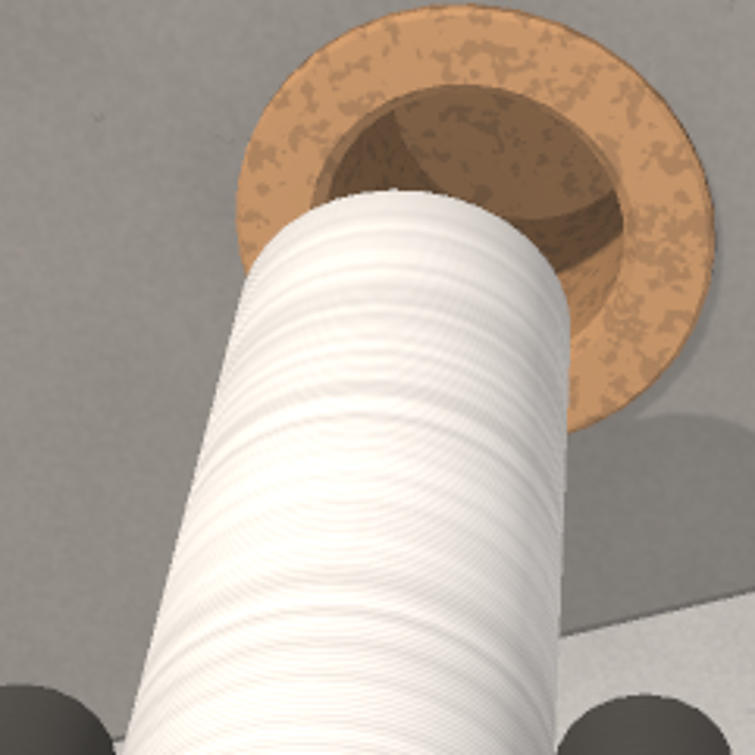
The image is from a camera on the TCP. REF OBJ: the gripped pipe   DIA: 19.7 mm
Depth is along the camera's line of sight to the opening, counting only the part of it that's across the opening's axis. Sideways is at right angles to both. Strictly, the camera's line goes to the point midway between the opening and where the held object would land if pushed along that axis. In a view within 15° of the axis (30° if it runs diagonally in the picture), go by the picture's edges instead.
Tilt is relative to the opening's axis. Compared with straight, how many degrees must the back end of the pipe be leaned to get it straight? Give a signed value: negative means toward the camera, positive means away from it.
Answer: -7°
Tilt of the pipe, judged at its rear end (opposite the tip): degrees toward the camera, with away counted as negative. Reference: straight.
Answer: -7°
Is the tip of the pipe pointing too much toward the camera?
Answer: Yes
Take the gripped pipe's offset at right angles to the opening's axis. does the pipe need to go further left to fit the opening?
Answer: no
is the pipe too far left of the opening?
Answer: yes
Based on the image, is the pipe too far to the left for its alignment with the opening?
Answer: Yes
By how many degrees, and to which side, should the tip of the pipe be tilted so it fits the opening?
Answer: 8° to the right
